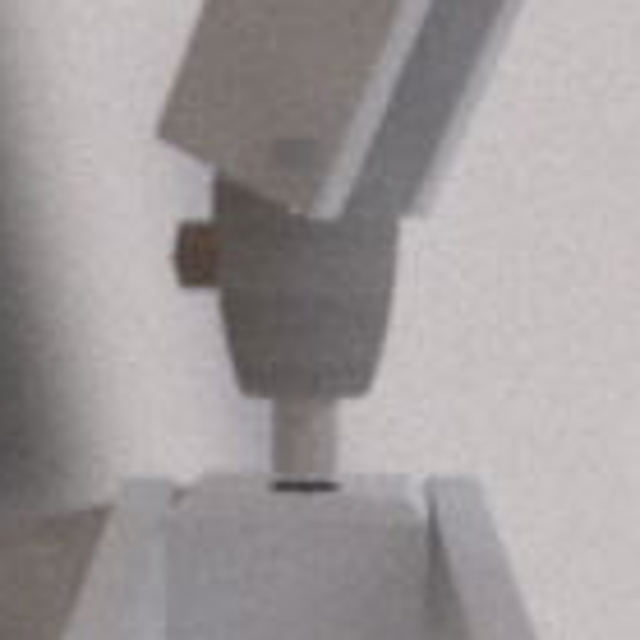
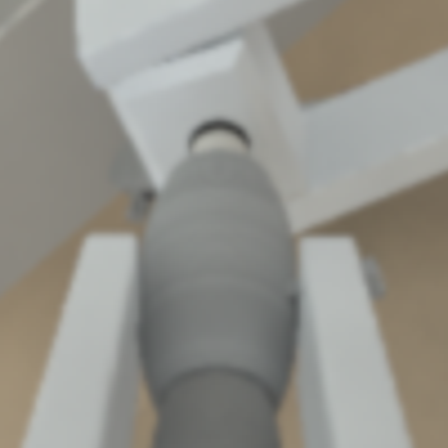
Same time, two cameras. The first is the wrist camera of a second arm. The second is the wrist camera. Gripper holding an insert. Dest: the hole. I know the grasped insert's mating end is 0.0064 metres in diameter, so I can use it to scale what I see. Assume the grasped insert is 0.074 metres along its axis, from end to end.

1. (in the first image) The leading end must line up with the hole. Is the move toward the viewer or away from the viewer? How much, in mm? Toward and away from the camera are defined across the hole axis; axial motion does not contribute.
0 mm

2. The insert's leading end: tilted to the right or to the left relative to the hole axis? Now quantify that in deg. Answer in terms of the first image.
0.0°
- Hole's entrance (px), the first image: [304, 485]
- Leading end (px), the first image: [304, 470]
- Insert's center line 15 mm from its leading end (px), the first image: [305, 310]
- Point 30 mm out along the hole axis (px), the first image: [306, 161]
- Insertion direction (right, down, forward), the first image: [-0.01, 0.98, 0.18]
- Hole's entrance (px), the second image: [219, 144]
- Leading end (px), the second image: [219, 151]
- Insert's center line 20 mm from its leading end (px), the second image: [218, 264]
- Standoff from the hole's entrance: 1 mm
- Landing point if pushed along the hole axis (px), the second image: [219, 144]
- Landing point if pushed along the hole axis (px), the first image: [304, 485]

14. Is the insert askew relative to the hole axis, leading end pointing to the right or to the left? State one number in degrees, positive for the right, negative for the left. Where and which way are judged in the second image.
0.0

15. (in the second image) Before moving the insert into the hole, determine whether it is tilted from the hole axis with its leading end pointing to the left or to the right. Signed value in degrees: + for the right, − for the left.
0.0
